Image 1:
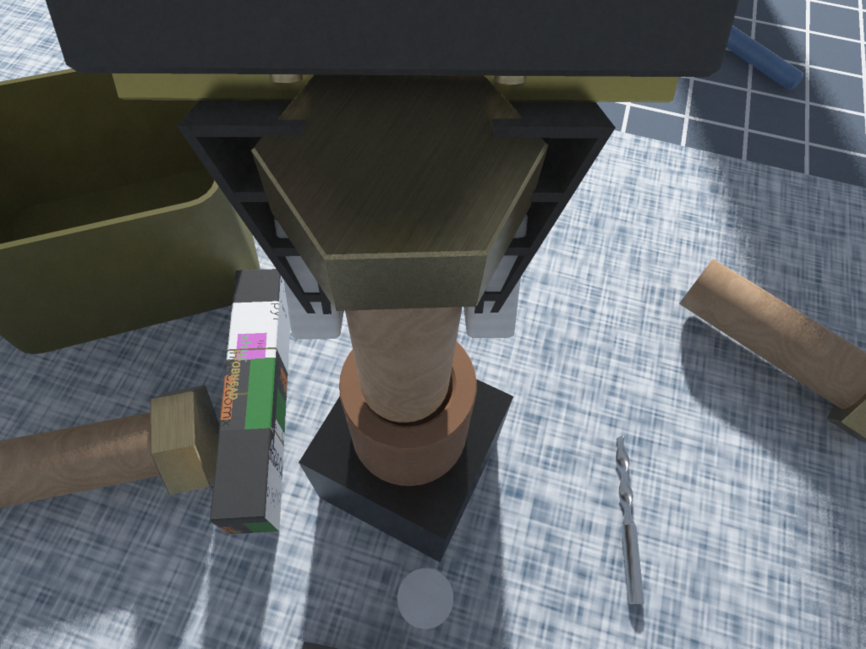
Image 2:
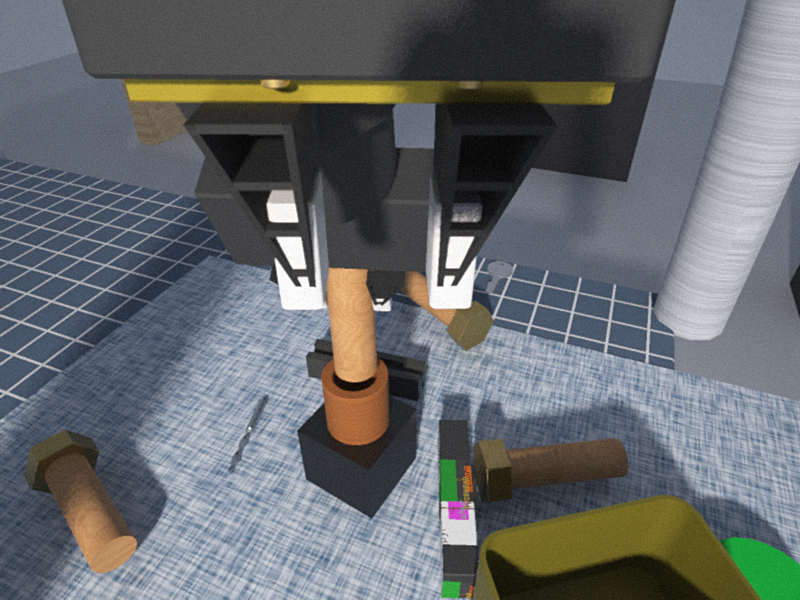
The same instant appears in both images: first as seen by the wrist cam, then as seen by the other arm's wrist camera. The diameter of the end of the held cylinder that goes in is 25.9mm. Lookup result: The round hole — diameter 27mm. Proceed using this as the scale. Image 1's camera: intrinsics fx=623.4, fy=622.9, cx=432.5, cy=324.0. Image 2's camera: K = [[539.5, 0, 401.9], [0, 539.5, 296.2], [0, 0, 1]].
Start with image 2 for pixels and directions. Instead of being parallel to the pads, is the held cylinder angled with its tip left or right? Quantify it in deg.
Right, 1°
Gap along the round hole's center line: 5.1 mm
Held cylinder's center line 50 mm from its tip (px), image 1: x=403, y=298
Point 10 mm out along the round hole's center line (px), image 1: x=407, y=368
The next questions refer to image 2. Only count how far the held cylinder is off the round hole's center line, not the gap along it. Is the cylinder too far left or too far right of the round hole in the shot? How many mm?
Right, 1.2 mm
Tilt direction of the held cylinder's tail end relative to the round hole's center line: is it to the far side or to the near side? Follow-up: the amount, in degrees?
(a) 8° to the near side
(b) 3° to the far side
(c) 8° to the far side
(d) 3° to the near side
b
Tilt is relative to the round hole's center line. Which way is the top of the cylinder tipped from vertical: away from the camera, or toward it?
away
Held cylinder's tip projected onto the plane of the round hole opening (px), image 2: x=356, y=373
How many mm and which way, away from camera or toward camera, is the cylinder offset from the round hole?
1.0 mm away from the camera.
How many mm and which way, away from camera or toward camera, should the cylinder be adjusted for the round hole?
1.0 mm toward the camera.
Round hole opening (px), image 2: x=354, y=374
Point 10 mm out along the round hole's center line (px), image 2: x=353, y=362
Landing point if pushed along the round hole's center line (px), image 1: x=404, y=385
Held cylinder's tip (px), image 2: x=356, y=367
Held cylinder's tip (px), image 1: x=404, y=379
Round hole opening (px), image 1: x=408, y=382
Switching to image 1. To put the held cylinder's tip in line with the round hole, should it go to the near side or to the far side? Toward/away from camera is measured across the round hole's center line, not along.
Far side
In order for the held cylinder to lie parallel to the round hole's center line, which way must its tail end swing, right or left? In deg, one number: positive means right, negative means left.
-1
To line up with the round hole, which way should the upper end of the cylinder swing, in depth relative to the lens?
Away from the lens
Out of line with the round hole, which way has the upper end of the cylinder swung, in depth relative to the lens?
Toward the lens
